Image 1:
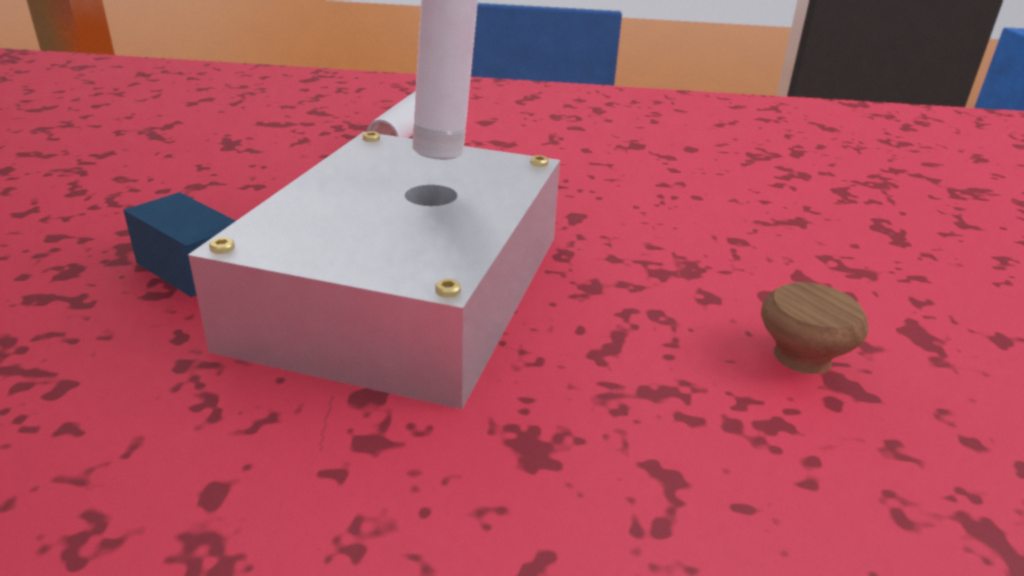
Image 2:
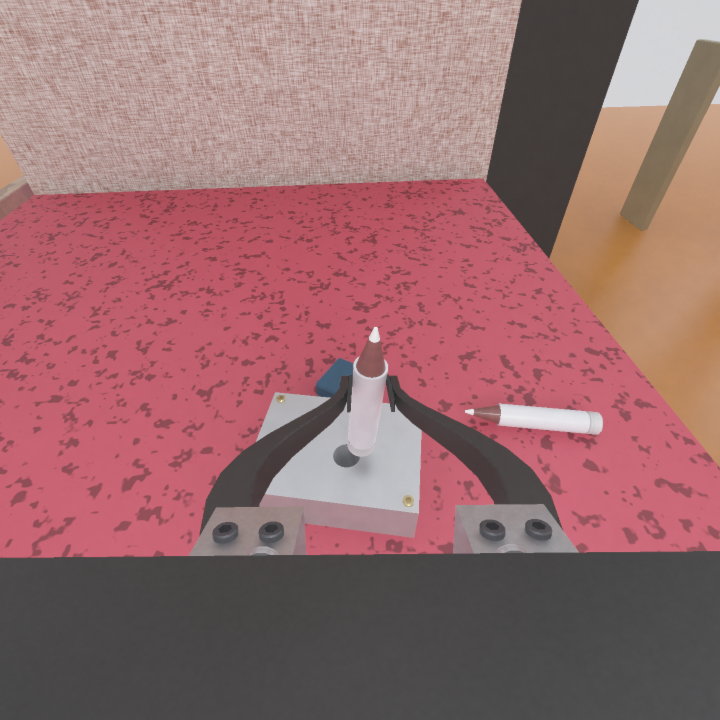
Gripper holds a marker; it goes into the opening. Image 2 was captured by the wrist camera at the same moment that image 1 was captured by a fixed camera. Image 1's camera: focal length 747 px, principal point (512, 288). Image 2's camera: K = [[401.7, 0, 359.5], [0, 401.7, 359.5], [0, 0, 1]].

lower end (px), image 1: (437, 152)
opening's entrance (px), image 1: (431, 195)
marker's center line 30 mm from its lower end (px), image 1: (446, 45)
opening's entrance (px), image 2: (346, 455)
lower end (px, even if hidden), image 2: (360, 445)
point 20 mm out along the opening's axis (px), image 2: (345, 433)
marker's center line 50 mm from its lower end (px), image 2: (368, 387)
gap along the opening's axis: 9.8 mm
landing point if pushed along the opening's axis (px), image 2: (361, 455)
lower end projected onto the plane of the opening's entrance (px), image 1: (437, 184)
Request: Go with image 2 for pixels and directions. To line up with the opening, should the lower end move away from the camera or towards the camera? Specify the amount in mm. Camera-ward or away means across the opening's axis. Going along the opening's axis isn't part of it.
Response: away, 0.5 mm
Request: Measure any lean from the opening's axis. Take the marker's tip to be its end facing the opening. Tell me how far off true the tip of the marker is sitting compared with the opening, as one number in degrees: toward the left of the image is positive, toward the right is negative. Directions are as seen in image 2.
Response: 4.2°
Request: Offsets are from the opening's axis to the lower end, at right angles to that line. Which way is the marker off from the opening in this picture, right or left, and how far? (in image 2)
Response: Right, 8.0 mm
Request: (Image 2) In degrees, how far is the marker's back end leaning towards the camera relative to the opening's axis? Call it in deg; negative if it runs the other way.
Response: 4.2
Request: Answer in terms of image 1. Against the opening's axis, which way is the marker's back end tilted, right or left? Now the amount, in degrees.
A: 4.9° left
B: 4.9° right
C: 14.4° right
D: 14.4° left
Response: B
